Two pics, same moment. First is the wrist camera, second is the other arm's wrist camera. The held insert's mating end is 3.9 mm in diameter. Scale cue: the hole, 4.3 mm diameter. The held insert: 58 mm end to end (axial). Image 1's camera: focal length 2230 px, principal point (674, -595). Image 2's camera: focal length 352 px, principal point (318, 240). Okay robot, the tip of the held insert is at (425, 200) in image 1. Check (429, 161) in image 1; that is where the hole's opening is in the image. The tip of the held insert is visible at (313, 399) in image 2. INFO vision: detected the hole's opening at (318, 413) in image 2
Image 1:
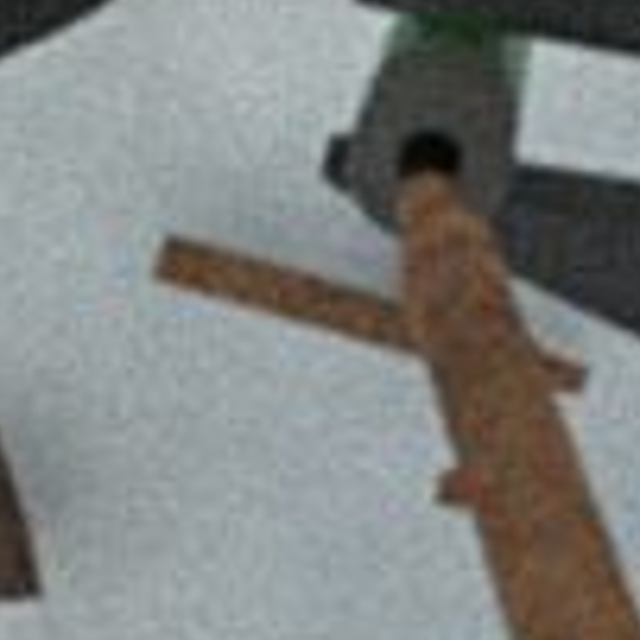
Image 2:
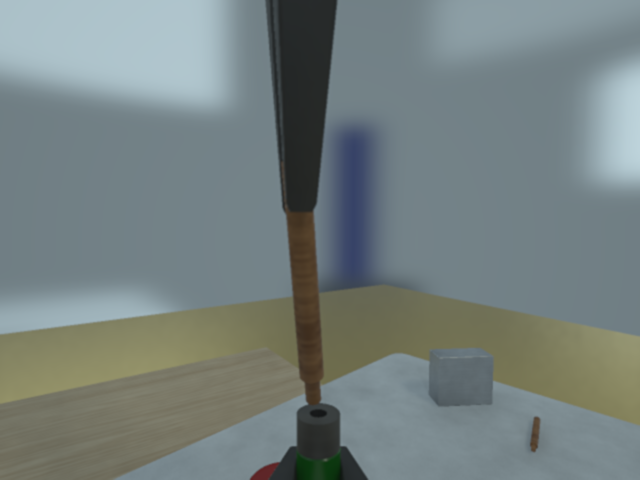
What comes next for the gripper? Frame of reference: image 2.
Swing the held insert's rear end 3.4 degrees to the right and 15.6 degrees away from the viewer, pivoting on its tip. Shift the held insert 1.2 mm to the right. Then push it straight in.
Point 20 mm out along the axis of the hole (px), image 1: (394, 289)
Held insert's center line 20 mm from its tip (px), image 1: (484, 369)
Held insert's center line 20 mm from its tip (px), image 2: (308, 327)
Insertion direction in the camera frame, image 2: [0.00, 1.00, 0.00]
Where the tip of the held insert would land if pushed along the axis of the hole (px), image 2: (313, 413)
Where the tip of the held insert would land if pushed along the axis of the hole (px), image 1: (430, 180)
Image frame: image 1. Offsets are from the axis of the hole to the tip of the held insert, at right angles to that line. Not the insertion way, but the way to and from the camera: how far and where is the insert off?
1.2 mm too far from the camera
